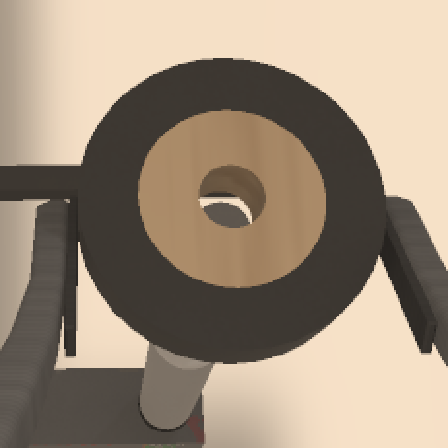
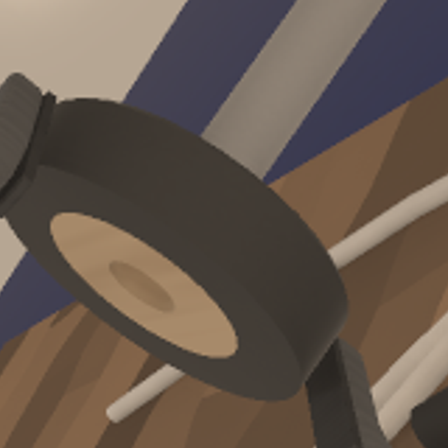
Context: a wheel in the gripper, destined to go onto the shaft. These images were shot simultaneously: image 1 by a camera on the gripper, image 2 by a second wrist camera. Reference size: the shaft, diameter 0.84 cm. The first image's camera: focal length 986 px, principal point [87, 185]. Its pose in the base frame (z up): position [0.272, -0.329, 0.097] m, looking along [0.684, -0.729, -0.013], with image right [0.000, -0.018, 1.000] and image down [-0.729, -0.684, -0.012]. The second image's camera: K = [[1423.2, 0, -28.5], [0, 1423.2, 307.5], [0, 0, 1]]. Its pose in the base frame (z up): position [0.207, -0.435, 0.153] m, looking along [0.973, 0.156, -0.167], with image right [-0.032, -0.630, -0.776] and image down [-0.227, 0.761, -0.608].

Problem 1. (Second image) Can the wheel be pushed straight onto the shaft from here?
Yes. It's lined up and straight, so slide it straight on.
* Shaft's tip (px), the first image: [221, 229]
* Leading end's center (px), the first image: [221, 220]
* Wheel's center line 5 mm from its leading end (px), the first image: [226, 208]
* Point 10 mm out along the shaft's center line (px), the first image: [229, 204]
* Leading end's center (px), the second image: [192, 218]
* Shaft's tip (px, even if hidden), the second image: [205, 193]
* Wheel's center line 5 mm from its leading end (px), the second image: [167, 252]
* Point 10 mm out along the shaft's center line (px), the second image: [156, 264]
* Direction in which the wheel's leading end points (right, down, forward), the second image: [0.60, -0.77, 0.23]
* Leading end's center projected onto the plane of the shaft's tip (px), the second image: [208, 196]
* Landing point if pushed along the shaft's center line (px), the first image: [218, 228]
